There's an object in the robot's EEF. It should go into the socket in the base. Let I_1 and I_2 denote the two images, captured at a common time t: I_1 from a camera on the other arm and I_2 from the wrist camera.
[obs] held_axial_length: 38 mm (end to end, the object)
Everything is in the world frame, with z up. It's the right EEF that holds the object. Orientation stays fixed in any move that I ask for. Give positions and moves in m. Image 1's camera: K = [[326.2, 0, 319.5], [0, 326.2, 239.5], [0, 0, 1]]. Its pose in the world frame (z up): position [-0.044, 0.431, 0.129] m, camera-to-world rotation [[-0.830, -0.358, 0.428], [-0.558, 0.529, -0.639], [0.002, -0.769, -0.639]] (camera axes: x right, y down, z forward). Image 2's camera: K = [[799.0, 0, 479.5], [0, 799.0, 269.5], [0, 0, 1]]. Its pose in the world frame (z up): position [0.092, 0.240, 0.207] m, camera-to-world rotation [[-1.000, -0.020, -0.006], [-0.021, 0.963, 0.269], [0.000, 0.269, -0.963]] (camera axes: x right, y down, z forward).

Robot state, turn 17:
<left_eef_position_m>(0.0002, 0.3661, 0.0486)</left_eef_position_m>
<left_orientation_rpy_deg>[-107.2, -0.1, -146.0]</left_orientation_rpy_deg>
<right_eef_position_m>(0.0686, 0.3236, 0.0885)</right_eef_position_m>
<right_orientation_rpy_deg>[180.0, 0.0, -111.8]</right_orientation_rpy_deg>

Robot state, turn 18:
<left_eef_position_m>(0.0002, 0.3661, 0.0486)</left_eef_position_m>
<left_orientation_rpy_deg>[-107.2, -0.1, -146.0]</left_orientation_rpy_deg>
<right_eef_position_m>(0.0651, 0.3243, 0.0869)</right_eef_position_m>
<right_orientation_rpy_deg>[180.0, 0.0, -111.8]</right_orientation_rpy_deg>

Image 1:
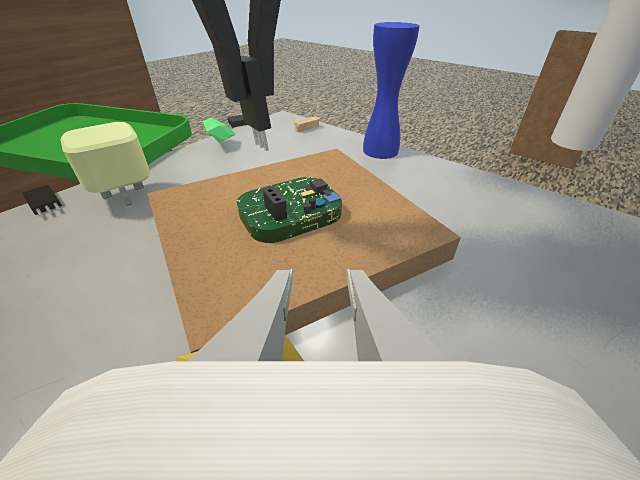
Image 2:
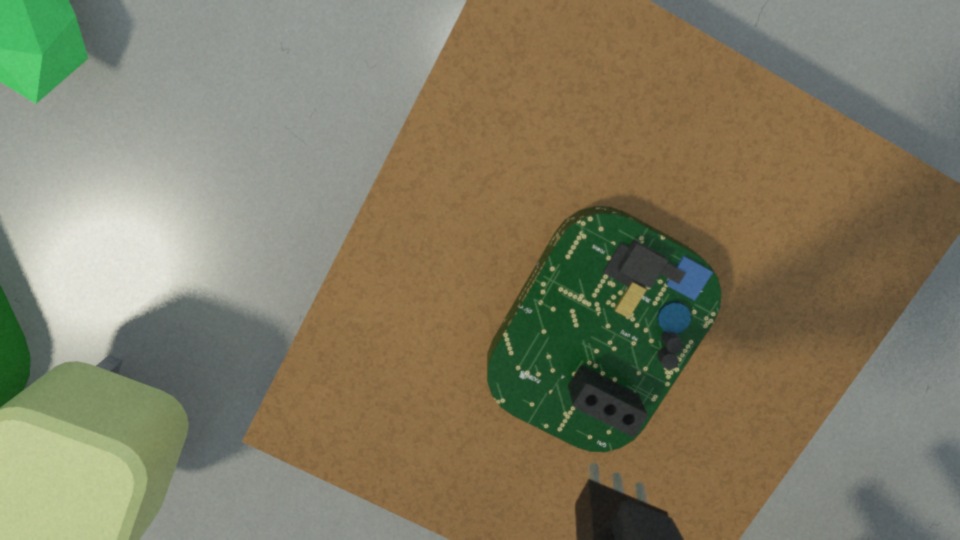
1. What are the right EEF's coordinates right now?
(0.0651, 0.3243, 0.0869)
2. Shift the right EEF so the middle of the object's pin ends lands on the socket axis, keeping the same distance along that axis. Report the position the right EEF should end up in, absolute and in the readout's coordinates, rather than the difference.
(0.0623, 0.3225, 0.0869)
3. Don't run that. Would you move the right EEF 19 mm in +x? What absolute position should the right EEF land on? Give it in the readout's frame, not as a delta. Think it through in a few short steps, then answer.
Now at (0.0651, 0.3243, 0.0869)
Move by (0.0190, 0.0000, 0.0000)
x: 0.0651 + 0.0190 = 0.0841
y: 0.3243 + 0.0000 = 0.3243
z: 0.0869 + 0.0000 = 0.0869
Answer: (0.0841, 0.3243, 0.0869)
